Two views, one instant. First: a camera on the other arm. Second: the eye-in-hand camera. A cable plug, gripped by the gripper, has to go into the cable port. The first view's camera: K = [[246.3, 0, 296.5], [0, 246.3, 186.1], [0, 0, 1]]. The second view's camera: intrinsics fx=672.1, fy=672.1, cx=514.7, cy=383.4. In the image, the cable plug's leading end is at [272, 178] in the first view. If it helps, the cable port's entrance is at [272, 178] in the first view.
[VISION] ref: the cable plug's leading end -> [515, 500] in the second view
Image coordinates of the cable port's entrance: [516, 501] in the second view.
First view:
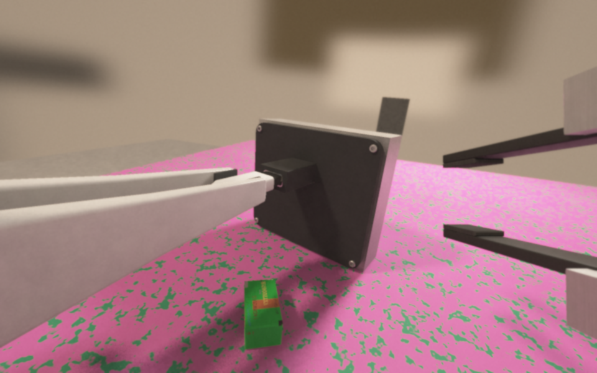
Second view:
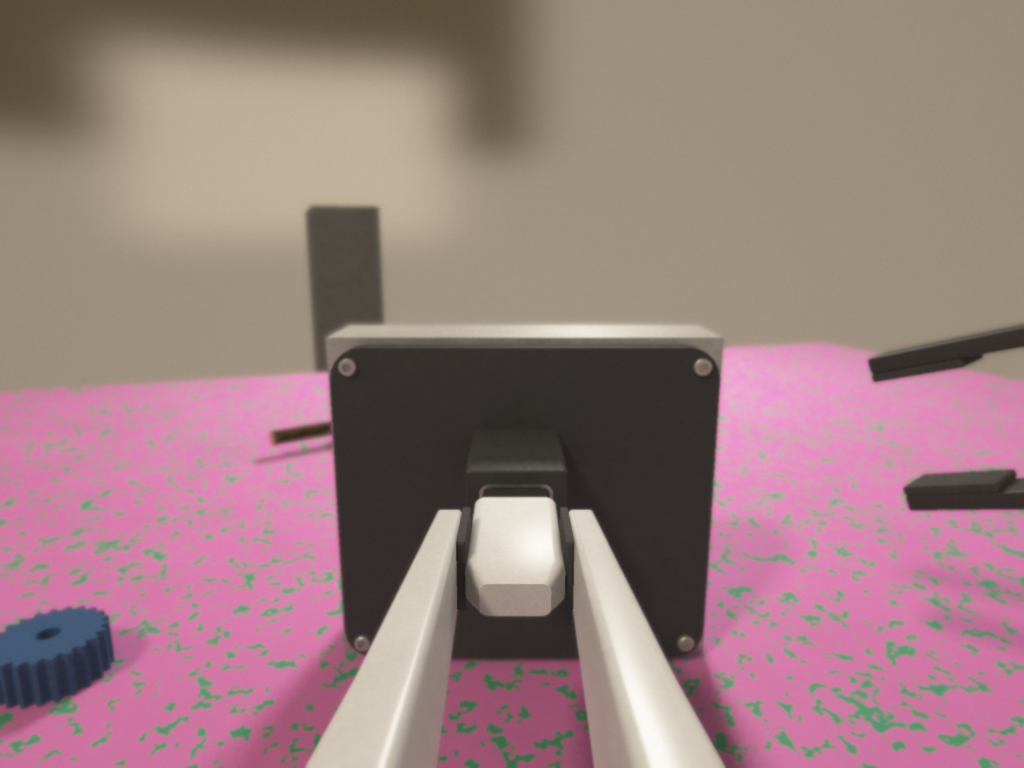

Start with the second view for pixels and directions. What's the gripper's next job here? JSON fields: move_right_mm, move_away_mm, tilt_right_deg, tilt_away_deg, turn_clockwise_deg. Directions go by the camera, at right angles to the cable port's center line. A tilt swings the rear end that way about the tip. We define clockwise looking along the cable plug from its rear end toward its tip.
{"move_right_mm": 0.2, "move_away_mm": 0.2, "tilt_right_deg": 0, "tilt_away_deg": 0, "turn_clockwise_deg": 0}
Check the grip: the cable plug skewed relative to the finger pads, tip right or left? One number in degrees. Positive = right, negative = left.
0
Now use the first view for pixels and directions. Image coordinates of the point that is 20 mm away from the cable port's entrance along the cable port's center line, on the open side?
[251, 184]
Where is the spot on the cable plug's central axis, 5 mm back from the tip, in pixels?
[267, 179]
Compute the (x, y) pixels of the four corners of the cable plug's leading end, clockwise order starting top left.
[264, 170], [281, 176], [280, 185], [263, 179]
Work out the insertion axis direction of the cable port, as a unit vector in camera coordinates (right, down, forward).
[0.59, -0.21, 0.78]
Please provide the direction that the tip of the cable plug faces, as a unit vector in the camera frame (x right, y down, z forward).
[0.59, -0.21, 0.78]
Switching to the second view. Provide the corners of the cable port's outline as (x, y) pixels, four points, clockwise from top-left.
[482, 487], [549, 487], [549, 515], [482, 515]
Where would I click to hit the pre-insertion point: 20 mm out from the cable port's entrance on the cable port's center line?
[516, 537]
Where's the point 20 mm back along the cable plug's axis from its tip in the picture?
[515, 537]
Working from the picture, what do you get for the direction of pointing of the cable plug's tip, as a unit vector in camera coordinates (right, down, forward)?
[0.00, -0.21, 0.98]
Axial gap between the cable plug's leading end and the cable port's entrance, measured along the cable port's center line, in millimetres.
0.2 mm
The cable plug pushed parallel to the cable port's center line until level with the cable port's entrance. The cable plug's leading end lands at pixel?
[515, 500]
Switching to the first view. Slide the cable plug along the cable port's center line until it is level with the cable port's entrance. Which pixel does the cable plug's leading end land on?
[272, 177]
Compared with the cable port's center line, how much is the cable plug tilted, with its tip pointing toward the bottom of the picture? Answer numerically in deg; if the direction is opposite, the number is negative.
0
